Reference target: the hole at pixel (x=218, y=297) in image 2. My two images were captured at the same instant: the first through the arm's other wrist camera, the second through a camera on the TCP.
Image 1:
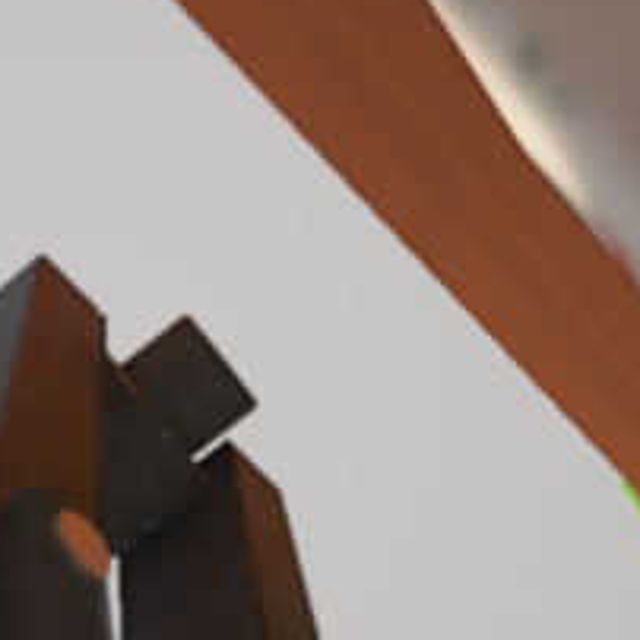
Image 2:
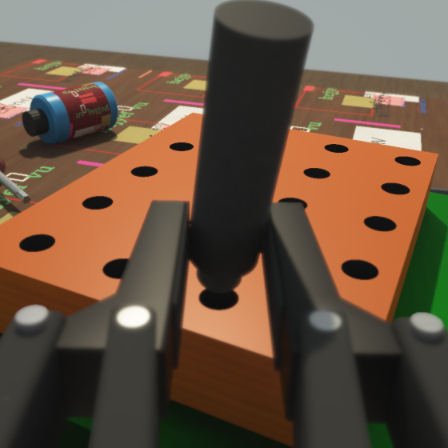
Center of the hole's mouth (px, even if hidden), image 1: (354, 168)
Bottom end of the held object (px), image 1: (223, 358)
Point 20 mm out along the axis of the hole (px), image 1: (198, 295)
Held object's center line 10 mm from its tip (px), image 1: (138, 425)
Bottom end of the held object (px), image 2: (218, 276)
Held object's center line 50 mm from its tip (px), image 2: (251, 88)
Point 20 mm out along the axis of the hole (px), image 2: (220, 236)
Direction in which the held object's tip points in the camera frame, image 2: [-0.12, 0.75, 0.65]
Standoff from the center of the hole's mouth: 19 mm
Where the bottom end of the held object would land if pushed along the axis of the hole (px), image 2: (217, 336)
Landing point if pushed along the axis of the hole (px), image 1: (388, 227)

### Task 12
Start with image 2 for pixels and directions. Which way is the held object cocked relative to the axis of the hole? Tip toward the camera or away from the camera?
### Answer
Away

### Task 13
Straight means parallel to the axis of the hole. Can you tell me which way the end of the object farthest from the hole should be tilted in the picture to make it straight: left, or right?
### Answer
Left

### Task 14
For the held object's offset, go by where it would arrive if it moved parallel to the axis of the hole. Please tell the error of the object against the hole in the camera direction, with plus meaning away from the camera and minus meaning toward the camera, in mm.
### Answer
-16 mm

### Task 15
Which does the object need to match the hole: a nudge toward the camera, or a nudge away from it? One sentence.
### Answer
It needs a nudge away from the camera.

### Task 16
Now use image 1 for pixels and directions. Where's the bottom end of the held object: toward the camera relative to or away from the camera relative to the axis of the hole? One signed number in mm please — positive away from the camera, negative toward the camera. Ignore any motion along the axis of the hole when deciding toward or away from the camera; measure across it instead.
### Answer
-15
